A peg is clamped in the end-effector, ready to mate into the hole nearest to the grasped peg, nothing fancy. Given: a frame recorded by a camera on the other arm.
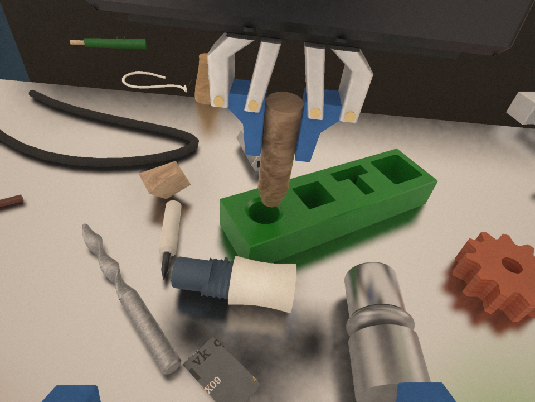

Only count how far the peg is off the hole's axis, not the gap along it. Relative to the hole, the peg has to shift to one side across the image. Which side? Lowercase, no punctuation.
left
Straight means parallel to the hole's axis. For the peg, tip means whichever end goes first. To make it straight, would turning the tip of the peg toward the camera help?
Yes
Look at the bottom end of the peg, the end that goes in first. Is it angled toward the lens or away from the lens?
away
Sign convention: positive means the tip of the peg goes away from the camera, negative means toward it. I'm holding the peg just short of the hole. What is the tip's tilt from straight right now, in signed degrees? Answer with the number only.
4
